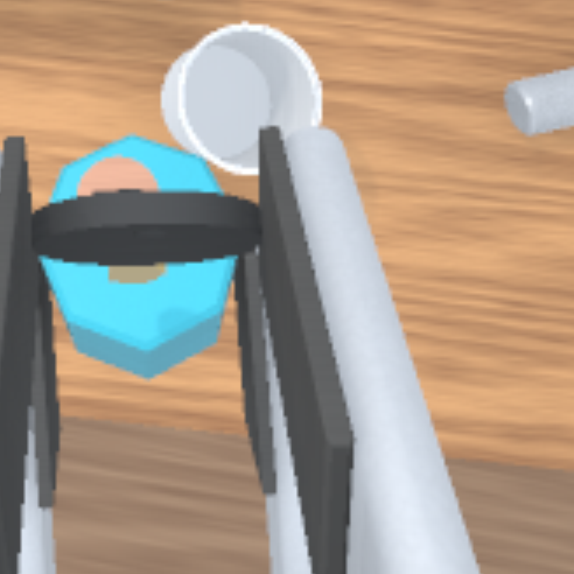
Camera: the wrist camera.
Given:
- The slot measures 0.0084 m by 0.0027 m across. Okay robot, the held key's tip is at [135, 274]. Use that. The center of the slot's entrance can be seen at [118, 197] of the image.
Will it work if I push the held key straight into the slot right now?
No. Swing the held key's rear end 3° left and 7° away from the camera, pivoting on its leading end. Move the held key 1 mm left and 16 mm away from the camera. Then guide it straight in.
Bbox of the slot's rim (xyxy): [92, 188, 143, 207]
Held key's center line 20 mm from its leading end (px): [141, 250]
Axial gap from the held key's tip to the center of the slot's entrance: 14 mm
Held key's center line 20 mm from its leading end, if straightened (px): [131, 232]
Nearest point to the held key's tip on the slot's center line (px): [114, 168]
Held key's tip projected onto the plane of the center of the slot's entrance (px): [137, 298]
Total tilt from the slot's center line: 7°
